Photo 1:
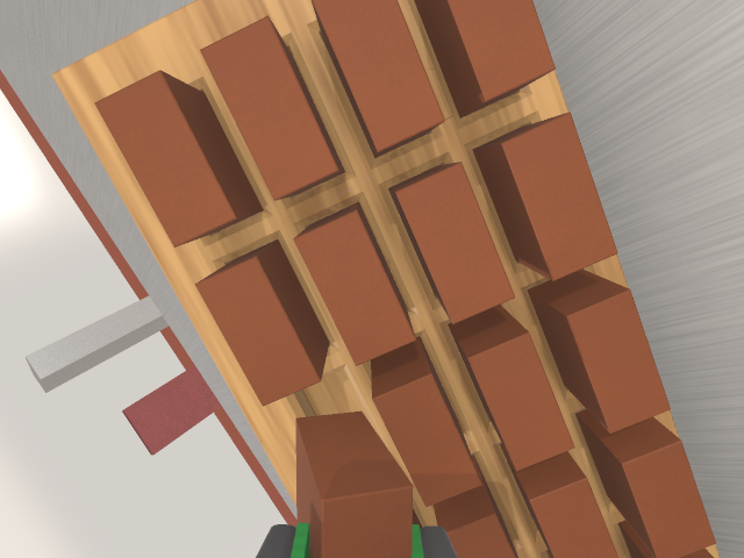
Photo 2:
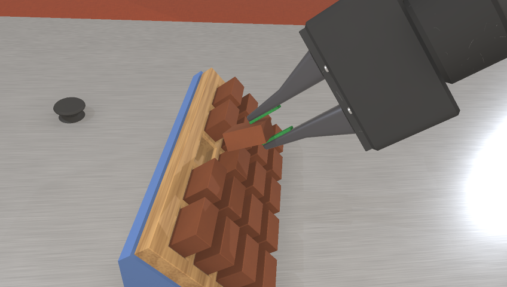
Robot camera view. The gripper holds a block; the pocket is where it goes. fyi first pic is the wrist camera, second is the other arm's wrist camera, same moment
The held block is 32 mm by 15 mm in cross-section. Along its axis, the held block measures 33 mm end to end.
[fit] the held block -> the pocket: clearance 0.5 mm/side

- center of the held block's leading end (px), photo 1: (329, 481)
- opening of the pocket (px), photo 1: (342, 431)
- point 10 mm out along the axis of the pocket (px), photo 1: (340, 451)
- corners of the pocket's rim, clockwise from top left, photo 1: (291, 394), (343, 371), (390, 467), (341, 487)
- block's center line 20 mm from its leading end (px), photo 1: (349, 536)
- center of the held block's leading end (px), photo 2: (230, 137)
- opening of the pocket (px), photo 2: (206, 154)
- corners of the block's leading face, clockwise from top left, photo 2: (222, 133), (233, 125), (238, 141), (227, 151)
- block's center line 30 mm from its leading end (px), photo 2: (264, 130)
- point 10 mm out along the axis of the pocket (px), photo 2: (215, 149)
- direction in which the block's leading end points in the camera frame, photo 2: [-0.93, 0.21, 0.30]
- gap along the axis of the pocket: 27 mm
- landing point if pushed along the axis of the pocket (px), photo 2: (207, 151)
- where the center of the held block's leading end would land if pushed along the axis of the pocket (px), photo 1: (336, 420)
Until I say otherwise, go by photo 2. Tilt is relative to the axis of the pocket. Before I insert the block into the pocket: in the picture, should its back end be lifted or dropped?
Lifted
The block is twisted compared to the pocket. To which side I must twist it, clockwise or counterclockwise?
Counterclockwise
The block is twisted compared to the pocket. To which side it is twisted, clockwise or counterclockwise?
Clockwise
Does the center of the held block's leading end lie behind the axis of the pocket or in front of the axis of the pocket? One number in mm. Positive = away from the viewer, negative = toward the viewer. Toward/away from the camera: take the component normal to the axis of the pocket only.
3
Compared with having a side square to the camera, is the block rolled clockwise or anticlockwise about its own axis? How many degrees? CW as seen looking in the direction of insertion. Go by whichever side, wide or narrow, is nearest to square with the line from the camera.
anticlockwise, 10.0°
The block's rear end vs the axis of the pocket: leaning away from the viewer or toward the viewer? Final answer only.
away
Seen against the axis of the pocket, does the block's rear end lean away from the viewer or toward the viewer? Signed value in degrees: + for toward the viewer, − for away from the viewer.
-7.8
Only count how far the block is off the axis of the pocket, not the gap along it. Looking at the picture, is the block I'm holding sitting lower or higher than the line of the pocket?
higher
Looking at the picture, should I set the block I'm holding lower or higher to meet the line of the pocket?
lower
